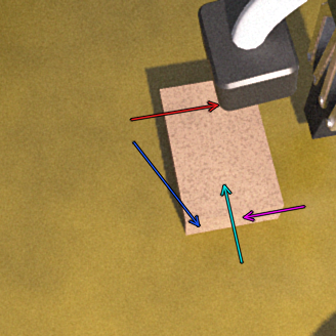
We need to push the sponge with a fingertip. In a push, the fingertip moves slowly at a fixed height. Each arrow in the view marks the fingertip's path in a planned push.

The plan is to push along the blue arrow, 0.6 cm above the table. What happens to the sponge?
It slides, and turns counterclockwise by about 15° (seen from above).

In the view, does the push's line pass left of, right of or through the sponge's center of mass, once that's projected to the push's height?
Left of it

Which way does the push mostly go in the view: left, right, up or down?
down

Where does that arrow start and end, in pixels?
From (133, 142) to (198, 225)
